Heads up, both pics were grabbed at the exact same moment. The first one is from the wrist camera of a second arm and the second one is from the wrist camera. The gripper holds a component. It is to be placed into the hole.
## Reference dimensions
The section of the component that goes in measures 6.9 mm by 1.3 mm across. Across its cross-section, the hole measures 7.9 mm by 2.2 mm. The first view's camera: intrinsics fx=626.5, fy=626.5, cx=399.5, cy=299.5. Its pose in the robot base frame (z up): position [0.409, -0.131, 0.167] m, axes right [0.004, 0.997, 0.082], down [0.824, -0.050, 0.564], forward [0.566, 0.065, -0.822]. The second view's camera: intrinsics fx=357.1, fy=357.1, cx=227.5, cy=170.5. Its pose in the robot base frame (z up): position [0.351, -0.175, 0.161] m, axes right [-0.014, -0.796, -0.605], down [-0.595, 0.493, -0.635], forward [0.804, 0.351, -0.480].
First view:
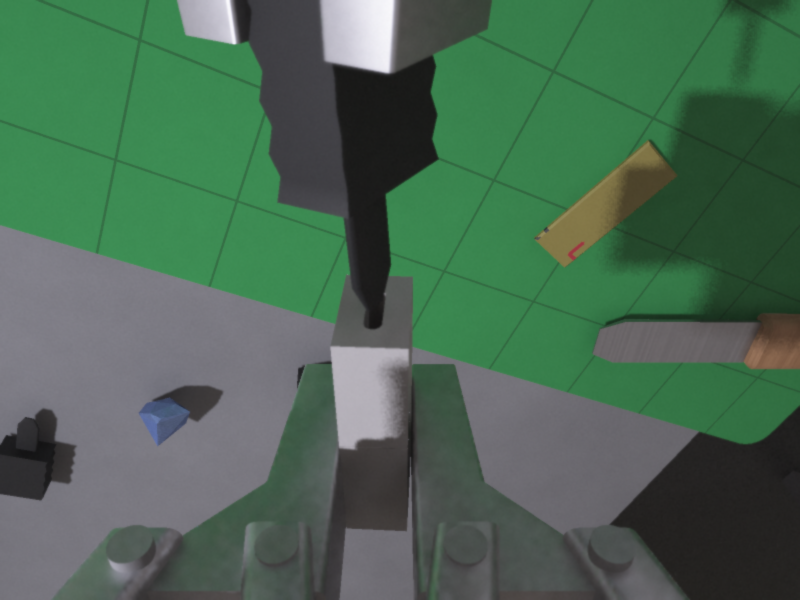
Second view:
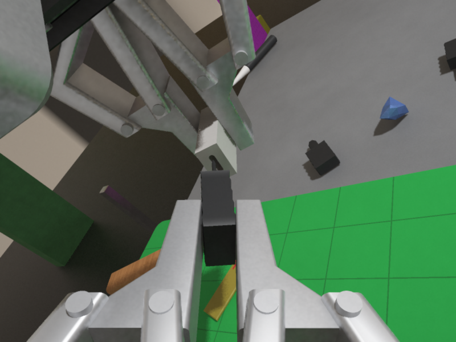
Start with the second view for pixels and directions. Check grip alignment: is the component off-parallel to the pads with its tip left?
yes

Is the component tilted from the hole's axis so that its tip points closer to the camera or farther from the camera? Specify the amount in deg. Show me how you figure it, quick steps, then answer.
Tip at (213, 163)
30 mm back along its center line: (218, 226)
If it were straight, that would be at (209, 224)
The difference has a component of 1.3 px farther from the camera
At about 2.65 px/mm, that's 1.3 / 2.65 = 0.5 mm
Its tail end leans asin(0.5 / 30) = 1° that way, so its tip points closer to the camera
So: 1° closer

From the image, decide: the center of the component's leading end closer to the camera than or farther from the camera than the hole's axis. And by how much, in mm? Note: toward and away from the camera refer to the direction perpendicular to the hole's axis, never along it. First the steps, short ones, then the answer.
The second view: tip at (213, 163), hole at (216, 163)
The first view: tip at (374, 305), hole at (374, 308)
Let g be the gap along the axis, d the offset away from the second view's camera, and s the offset to the right in the second view
s ≈ -1.0 mm
In the second view it looks 0.0 mm out along the axis: 0.56 g + 0.83 d + 0.01 s = 0.0
In the first view it looks 0.4 mm out along the axis: 0.8 g + 0.46 d + 0.38 s = 0.4
Solving: g = 1.6 mm, d = -1.1 mm
So: 1.1 mm closer

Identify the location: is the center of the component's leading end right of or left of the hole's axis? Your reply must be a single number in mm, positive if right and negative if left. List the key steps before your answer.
Tip at (213, 163), hole at (216, 163)
Gap along the axis ≈ 1.7 mm
Pushed straight in, it lands at (213, 160)
Its miss has a component of 2.9 px left
Scale that way ≈ 2.88 px/mm
Offset = 2.9 / 2.88 = 1.0 mm
So: -1.0

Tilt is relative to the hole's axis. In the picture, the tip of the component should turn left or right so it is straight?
right

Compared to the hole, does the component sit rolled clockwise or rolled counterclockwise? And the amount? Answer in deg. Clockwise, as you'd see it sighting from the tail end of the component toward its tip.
29° clockwise

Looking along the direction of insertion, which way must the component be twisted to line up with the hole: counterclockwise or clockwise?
counterclockwise
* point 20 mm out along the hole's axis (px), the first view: (369, 150)
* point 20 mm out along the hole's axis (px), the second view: (214, 200)
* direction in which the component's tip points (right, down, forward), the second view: [-0.08, -0.59, 0.80]
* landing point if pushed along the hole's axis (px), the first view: (375, 316)

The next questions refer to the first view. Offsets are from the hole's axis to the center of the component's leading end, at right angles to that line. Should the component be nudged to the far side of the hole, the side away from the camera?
Yes

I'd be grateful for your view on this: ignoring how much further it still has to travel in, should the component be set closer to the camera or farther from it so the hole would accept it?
farther

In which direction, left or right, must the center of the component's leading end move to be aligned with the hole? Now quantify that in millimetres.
0.0 mm
